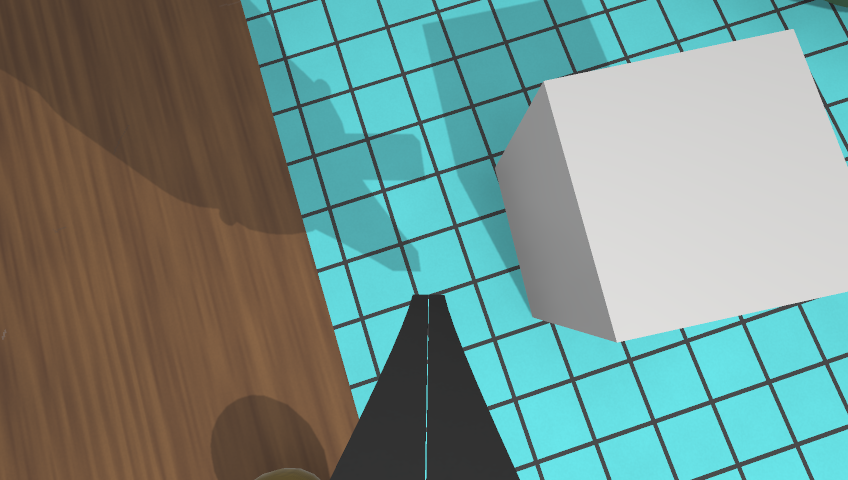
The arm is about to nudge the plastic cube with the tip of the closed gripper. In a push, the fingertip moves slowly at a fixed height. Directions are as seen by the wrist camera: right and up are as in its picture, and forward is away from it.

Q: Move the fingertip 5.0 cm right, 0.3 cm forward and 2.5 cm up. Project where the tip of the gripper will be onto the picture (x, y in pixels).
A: (580, 224)

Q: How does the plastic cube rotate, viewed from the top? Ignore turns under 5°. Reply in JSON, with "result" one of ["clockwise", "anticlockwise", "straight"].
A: {"result": "straight"}
